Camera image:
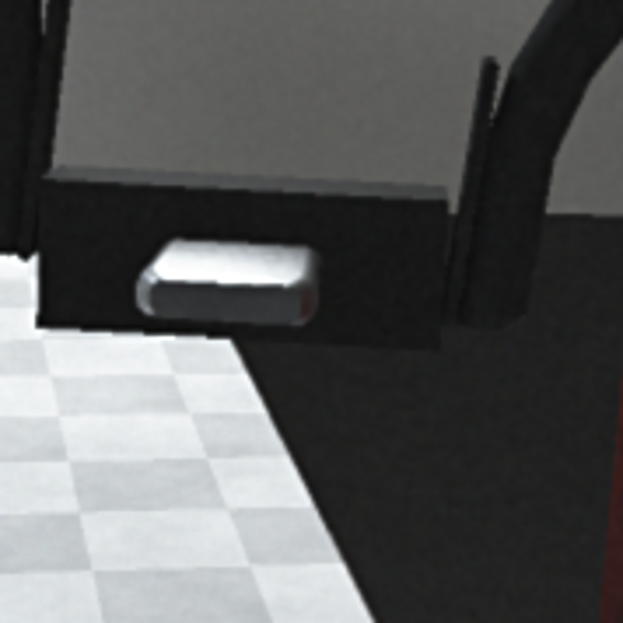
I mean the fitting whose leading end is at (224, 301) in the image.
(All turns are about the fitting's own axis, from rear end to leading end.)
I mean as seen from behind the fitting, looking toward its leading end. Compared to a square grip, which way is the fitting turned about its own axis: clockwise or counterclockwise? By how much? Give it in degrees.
6° clockwise
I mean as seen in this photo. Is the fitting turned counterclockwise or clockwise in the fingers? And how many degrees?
6° counterclockwise
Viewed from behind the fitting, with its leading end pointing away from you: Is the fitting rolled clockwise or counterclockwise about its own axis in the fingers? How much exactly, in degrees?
6° clockwise
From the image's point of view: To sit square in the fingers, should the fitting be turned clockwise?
Yes
